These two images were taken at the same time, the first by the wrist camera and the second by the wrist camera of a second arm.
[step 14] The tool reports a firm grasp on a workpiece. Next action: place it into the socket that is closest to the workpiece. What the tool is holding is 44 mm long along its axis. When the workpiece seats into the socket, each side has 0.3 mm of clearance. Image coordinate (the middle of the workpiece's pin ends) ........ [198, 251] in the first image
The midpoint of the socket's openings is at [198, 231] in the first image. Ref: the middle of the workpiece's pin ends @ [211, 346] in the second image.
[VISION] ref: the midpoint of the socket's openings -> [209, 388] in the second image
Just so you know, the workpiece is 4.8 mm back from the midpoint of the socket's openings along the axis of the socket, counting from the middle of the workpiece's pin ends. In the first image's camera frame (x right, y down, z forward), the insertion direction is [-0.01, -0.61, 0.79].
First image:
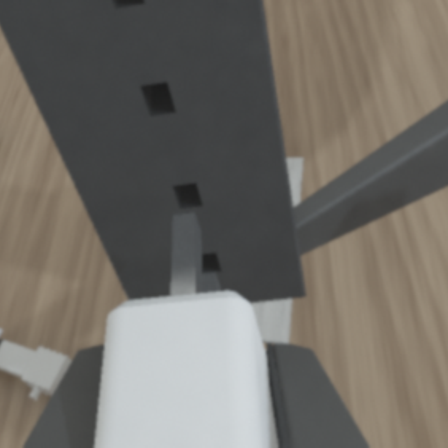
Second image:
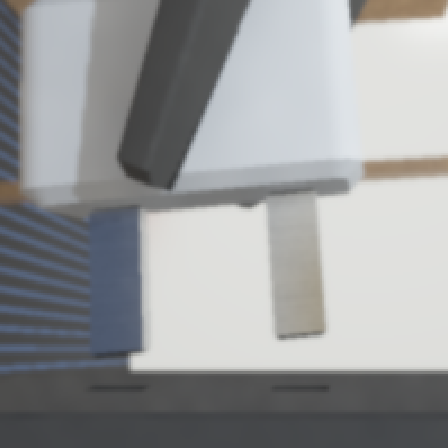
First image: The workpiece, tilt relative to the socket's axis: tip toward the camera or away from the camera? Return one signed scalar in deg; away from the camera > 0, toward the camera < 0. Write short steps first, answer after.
Tip at [198, 251]
30 mm back along its center line: [199, 422]
If it were straight, that would be at [199, 415]
The difference has a component of 7.9 px away from the camera
At about 2.77 px/mm, that's 7.9 / 2.77 = 2.9 mm
Its tail end leans asin(2.9 / 30) = 6° that way, so its tip points toward the camera
Answer: -6

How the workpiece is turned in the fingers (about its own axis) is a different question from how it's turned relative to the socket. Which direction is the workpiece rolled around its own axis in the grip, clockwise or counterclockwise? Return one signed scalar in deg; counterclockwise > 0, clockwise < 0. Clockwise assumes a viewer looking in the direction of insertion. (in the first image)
11
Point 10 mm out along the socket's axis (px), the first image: [199, 275]
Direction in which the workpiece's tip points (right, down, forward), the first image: [-0.01, -0.69, 0.73]
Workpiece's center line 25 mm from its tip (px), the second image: [202, 143]
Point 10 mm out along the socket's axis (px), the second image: [212, 301]
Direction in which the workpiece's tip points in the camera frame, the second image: [0.09, 0.96, -0.26]
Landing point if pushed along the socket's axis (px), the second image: [210, 387]
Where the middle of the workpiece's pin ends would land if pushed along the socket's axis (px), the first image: [198, 231]
